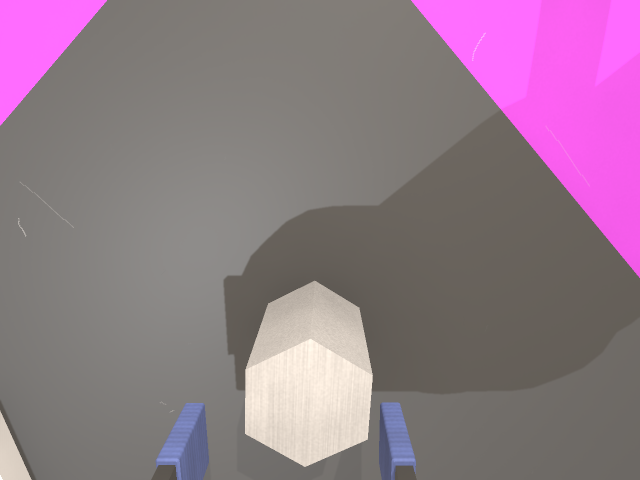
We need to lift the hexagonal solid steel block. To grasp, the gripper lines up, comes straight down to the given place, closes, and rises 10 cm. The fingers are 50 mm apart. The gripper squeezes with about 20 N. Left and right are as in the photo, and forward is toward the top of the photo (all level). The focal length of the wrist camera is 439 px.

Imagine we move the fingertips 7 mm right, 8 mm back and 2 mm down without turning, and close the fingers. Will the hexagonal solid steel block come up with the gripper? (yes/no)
no

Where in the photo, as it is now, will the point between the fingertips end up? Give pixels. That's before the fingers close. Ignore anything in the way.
(316, 452)

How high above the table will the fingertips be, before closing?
28 mm
